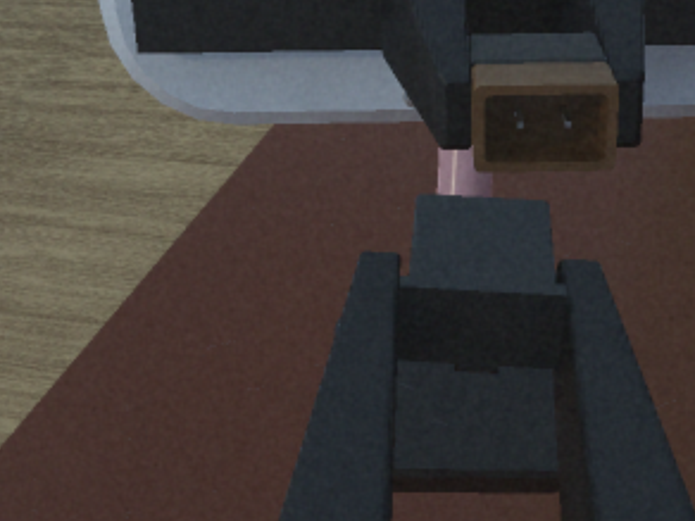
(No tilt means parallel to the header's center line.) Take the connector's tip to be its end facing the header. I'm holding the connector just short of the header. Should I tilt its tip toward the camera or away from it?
Away from the camera.
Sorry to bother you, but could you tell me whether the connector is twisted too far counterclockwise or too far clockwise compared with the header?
Clockwise
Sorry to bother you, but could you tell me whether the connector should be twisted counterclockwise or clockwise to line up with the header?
Counterclockwise
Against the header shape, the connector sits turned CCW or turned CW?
CW
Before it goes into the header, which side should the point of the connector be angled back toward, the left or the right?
It should be angled back toward the left.
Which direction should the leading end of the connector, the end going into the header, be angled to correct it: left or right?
left
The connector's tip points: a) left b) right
b
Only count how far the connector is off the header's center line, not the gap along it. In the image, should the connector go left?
No
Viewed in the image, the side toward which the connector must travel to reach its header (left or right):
Right
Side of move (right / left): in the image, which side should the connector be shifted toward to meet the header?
Right
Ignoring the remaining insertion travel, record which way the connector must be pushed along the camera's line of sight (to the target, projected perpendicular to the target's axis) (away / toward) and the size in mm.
Toward, 3 mm
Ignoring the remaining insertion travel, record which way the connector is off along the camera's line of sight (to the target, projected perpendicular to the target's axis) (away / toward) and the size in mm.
Away, 3 mm
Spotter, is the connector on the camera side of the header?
No
